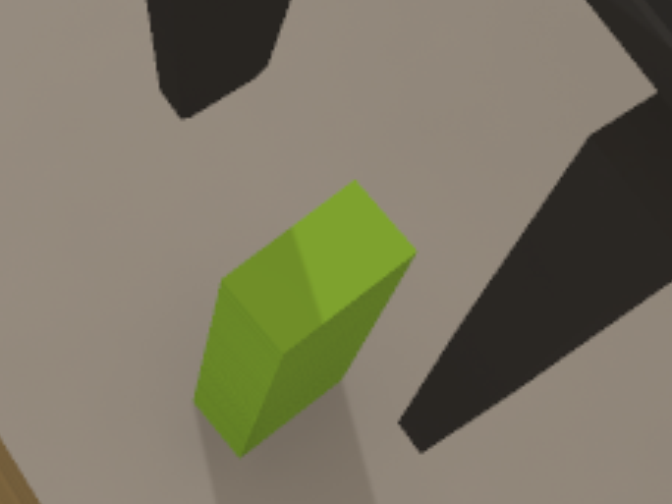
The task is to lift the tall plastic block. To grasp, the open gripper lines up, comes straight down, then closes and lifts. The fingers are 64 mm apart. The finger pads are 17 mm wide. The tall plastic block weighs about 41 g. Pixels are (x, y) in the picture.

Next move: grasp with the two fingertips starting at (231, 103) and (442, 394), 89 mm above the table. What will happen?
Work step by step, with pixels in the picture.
Way in: clear.
Between the pads: nothing. They close 6 mm short of it.
Answer: The fingers miss it, and close on air.
